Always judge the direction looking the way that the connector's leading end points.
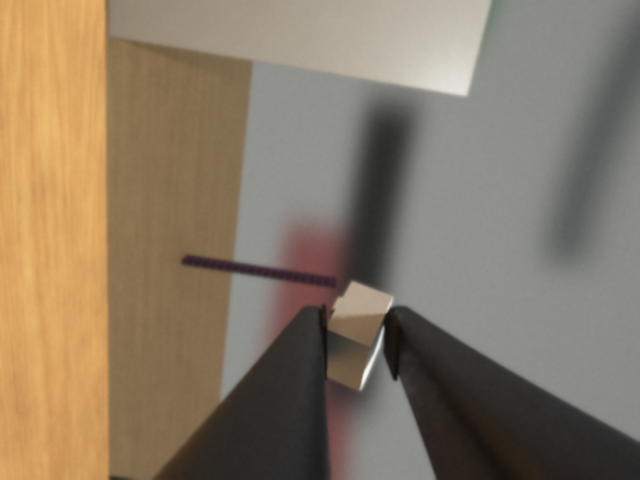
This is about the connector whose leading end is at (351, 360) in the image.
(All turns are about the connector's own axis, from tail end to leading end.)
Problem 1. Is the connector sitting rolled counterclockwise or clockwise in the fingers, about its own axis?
clockwise
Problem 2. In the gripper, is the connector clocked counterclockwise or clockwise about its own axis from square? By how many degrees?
26 deg clockwise
